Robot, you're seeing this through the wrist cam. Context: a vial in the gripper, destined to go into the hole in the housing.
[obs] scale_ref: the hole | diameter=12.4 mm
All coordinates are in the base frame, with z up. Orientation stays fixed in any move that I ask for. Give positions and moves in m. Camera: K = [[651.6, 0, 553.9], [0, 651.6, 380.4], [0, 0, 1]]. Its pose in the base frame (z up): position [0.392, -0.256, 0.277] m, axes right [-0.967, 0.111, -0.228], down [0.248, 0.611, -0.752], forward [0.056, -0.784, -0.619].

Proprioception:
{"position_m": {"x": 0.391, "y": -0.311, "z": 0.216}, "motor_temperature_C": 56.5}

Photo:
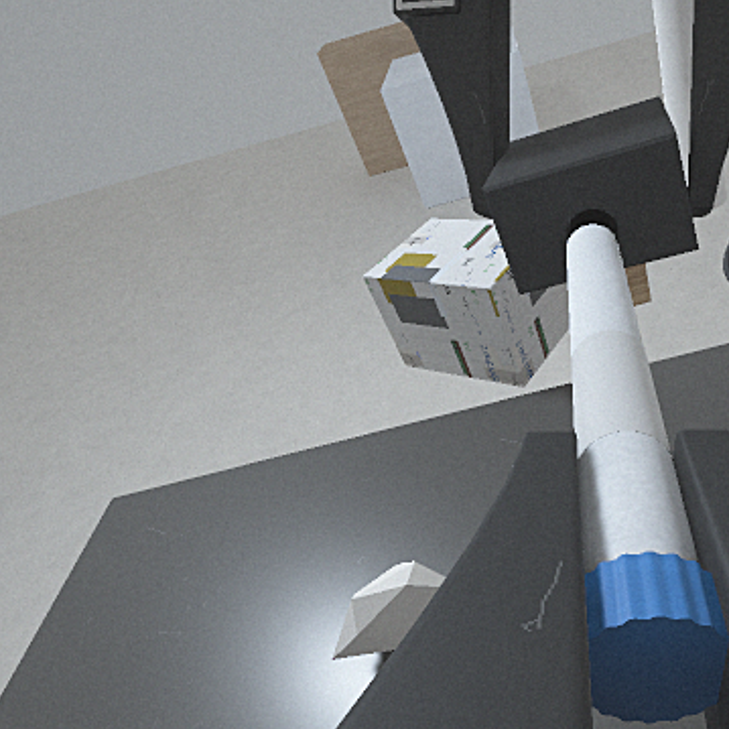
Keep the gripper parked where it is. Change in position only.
{"x": 0.000, "y": 0.000, "z": 0.000}
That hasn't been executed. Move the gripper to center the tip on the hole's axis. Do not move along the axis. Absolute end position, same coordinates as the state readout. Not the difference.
{"x": 0.391, "y": -0.311, "z": 0.216}
